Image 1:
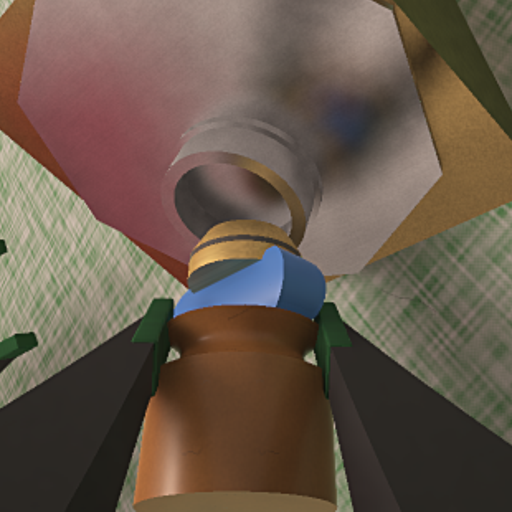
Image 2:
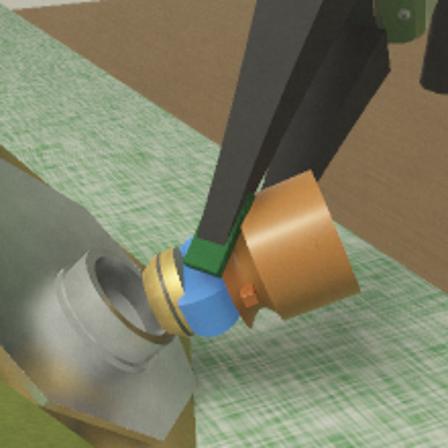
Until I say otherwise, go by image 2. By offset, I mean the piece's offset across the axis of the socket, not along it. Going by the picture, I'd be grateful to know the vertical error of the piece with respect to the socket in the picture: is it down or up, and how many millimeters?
Down, 7.9 mm
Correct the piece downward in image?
No
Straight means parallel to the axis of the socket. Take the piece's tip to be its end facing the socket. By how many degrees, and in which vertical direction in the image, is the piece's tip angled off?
19° up
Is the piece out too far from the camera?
Yes
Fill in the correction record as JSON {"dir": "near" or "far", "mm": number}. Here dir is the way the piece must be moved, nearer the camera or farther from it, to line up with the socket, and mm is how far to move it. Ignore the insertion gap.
{"dir": "near", "mm": 3.2}
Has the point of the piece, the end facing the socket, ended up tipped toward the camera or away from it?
Toward the camera
